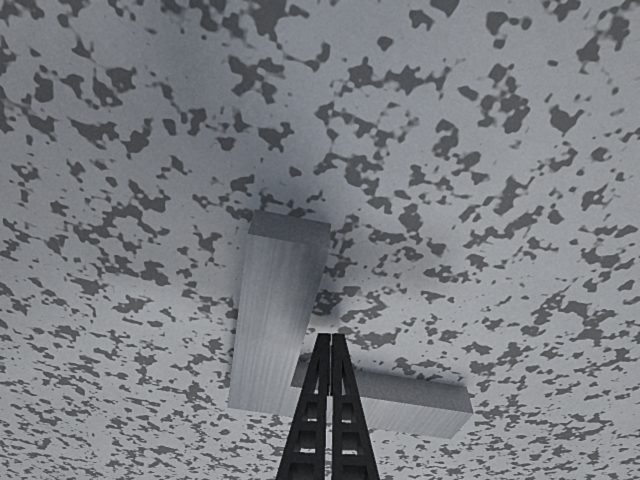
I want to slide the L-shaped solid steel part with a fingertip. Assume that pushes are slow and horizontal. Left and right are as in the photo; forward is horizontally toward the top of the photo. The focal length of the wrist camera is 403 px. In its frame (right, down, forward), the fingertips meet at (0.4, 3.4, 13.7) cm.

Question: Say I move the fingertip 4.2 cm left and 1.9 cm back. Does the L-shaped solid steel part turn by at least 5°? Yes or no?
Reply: Yes
